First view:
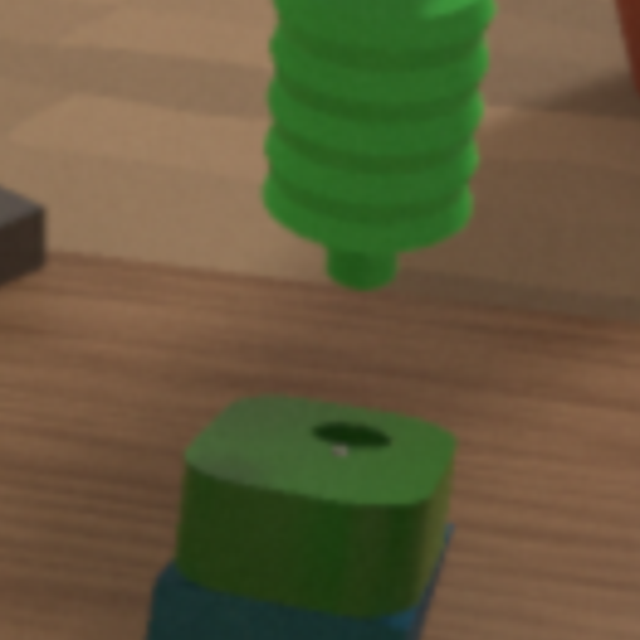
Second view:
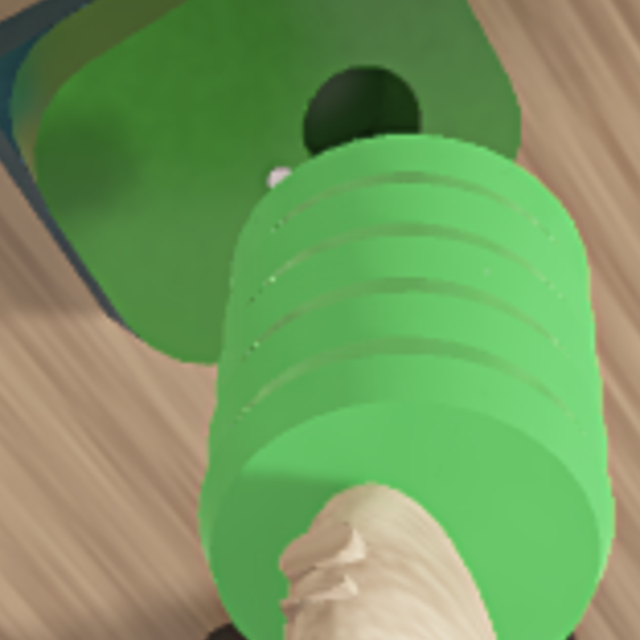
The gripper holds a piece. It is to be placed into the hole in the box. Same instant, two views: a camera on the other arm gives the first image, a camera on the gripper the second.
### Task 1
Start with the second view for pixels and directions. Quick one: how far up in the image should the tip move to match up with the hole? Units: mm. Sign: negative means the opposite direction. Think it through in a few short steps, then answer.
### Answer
Tip at (411, 213), hole at (362, 126)
Gap along the axis ≈ 20.7 mm
Pushed straight in, it lands at (334, 130)
Its miss has a component of 2.1 px down in the image
Scale that way ≈ 12.05 px/mm
Offset = 2.1 / 12.05 = 0.2 mm
Final answer: 0.2
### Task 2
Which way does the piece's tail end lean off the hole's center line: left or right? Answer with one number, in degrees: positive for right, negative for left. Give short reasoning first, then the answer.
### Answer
Tip at (411, 213)
30 mm back along its center line: (407, 468)
If it were straight, that would be at (561, 374)
The difference has a component of 144.1 px left
At about 16.06 px/mm, that's 144.1 / 16.06 = 9.0 mm
Its tail end leans asin(9.0 / 30) = 17° that way, so its tip points right
Final answer: -17
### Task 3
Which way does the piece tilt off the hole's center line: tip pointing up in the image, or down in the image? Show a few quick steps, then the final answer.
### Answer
Tip at (411, 213)
30 mm back along its center line: (407, 468)
If it were straight, that would be at (561, 374)
The difference has a component of 87.7 px down in the image
At about 15.16 px/mm, that's 87.7 / 15.16 = 5.8 mm
Its tail end leans asin(5.8 / 30) = 11° that way, so its tip points up in the image
Final answer: Up
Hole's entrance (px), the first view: (351, 435)
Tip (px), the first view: (360, 271)
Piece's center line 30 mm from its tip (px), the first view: (379, 43)
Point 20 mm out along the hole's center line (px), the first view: (370, 274)
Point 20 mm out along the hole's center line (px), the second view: (440, 205)
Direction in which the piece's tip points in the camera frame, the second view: [-0.01, -0.56, 0.83]
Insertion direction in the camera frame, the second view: [-0.31, -0.37, 0.87]
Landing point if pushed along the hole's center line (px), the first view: (340, 438)
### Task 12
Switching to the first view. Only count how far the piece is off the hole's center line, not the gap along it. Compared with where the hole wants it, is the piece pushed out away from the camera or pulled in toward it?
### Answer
Pulled in
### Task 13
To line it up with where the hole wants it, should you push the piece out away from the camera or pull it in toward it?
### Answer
Push out
